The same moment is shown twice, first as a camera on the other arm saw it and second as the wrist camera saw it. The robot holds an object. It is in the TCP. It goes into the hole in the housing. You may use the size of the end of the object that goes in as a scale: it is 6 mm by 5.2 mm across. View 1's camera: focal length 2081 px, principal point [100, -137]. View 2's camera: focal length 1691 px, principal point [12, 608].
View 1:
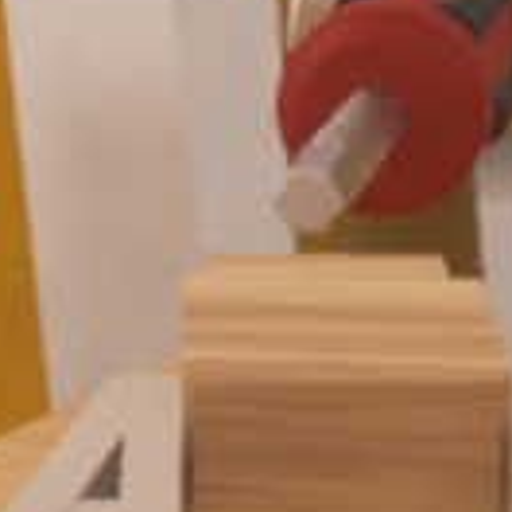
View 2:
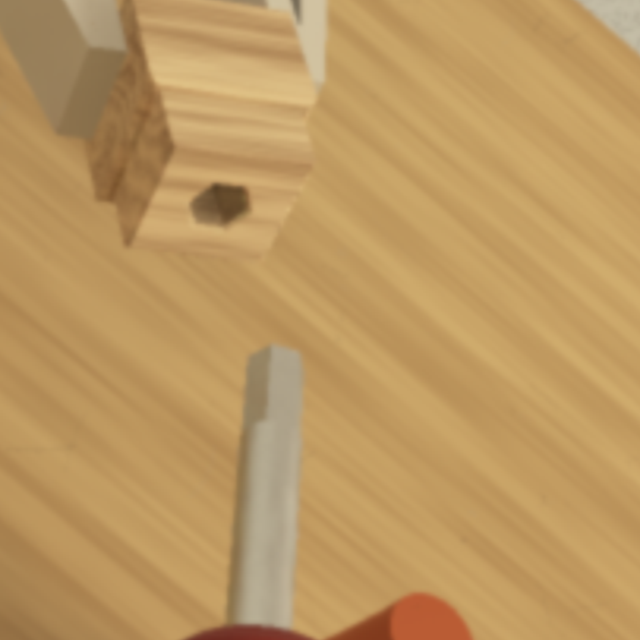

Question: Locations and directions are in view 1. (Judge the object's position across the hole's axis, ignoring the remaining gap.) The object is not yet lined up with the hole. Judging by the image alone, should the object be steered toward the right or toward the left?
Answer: Toward the left
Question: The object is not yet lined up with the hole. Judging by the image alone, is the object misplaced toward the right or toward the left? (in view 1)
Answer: Toward the right
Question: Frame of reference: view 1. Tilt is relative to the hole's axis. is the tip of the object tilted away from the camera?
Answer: no
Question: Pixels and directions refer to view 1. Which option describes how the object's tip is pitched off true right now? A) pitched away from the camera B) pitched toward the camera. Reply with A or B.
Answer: B
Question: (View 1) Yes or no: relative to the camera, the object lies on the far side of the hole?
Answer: No
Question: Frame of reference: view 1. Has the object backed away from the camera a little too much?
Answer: No
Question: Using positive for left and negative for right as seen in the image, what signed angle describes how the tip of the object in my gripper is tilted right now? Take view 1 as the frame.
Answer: 13°
